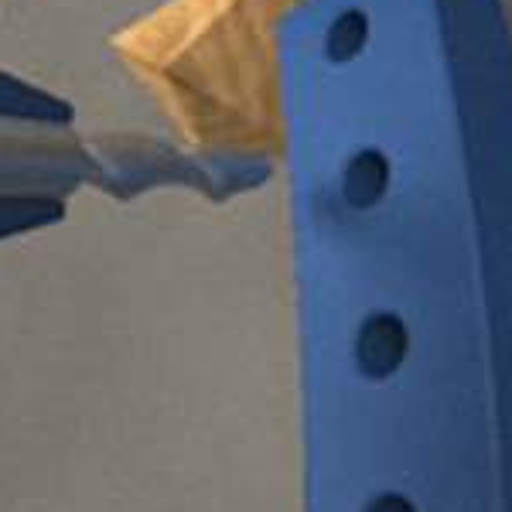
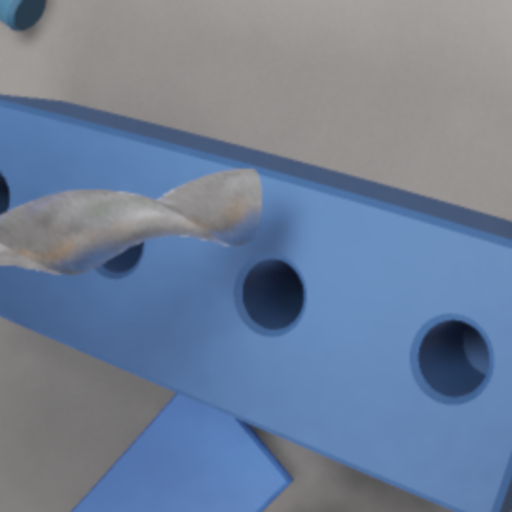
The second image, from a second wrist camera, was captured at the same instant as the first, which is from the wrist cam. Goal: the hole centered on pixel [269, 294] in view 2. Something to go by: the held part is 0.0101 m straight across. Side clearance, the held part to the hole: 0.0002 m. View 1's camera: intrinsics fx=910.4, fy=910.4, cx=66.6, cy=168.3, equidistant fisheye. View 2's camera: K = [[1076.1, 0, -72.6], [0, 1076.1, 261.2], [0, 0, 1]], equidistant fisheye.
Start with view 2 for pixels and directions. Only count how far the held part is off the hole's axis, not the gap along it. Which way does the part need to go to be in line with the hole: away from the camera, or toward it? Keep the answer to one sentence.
It needs to go away from the camera.
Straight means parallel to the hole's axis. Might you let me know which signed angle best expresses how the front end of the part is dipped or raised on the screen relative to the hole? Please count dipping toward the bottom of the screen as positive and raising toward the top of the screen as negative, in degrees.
-5°
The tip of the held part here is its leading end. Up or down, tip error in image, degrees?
Up 5°
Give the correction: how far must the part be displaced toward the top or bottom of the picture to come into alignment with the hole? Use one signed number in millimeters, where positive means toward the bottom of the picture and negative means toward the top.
+12.7 mm
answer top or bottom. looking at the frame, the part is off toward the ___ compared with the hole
top
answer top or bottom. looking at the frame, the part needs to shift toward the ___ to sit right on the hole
bottom
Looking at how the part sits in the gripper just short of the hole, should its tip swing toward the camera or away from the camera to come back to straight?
Its tip should swing 20° away from the camera.
